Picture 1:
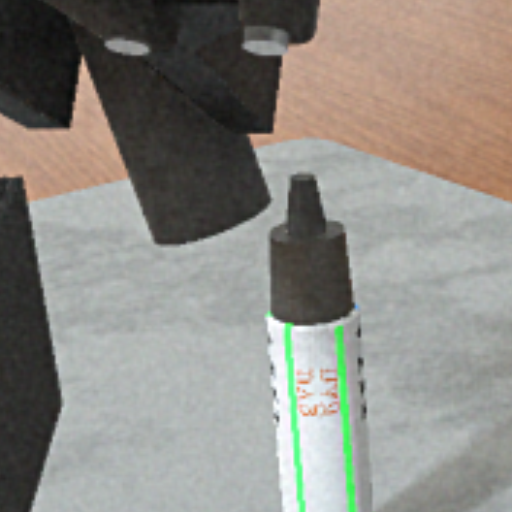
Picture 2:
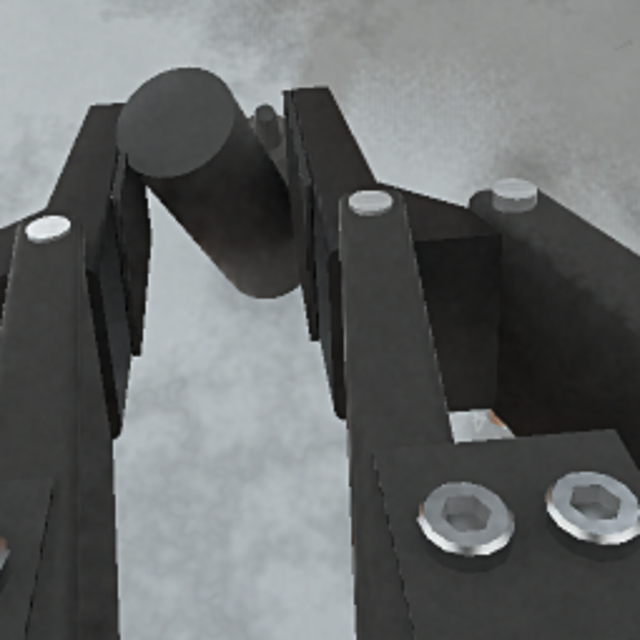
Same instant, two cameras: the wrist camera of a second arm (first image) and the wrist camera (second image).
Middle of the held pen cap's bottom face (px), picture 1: (213, 221)
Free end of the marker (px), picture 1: (302, 176)
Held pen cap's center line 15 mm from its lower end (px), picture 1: (173, 114)
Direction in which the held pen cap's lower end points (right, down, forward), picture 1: [0.32, 0.92, 0.22]
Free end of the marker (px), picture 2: (265, 112)
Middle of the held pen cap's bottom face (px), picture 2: (270, 252)
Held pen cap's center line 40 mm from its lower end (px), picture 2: (185, 135)
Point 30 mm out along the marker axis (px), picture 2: (261, 7)
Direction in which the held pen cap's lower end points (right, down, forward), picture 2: [0.30, 0.50, 0.81]
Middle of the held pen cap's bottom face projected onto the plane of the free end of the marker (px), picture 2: (270, 260)
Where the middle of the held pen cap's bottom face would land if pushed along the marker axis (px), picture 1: (215, 243)
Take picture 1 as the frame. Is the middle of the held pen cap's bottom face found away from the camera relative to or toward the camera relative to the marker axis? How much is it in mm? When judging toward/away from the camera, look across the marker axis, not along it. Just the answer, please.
Toward, 27 mm
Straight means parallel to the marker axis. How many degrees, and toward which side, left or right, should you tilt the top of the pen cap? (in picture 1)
15 degrees, right
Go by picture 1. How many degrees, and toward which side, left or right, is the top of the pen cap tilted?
15 degrees, left
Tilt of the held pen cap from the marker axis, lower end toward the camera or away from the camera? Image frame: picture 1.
Toward
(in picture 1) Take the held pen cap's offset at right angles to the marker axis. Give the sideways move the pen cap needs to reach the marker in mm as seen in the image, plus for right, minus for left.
+13 mm
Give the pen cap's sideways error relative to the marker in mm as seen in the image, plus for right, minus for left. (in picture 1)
-13 mm
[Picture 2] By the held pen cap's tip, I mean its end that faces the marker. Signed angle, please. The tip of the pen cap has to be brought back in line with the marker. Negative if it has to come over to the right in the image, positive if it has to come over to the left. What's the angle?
15°
